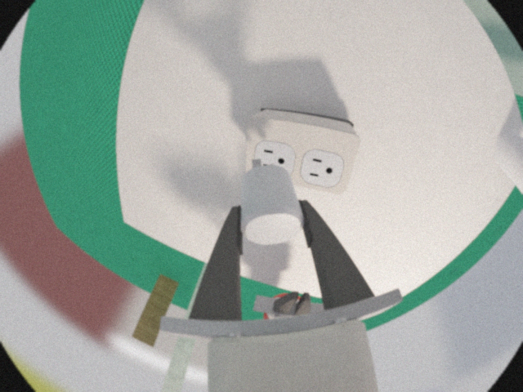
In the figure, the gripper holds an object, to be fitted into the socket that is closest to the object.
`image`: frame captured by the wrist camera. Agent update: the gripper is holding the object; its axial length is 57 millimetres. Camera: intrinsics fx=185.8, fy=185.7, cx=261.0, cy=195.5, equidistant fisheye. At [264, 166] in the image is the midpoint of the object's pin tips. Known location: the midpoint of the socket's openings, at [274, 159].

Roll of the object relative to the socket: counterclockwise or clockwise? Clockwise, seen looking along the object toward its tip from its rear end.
counterclockwise

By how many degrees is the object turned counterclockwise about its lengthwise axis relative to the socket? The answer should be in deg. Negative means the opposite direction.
6

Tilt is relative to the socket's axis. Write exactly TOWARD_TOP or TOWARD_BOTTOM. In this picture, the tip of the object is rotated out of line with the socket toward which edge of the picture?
TOWARD_TOP

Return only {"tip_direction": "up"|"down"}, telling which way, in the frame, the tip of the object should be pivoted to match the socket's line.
{"tip_direction": "down"}

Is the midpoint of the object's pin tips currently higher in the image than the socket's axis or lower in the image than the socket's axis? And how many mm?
1.5 mm higher

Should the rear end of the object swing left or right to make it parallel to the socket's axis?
left

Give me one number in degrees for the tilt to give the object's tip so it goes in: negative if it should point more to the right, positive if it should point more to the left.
-21°

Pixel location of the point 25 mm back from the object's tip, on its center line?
[267, 188]

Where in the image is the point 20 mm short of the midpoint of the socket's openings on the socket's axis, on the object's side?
[267, 170]

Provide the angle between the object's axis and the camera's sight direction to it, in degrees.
34

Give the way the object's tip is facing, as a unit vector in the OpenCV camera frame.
[-0.07, -0.67, 0.74]

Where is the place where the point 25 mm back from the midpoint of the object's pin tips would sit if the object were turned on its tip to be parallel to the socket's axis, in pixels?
[252, 183]

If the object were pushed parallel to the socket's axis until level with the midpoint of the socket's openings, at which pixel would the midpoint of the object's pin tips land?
[270, 157]
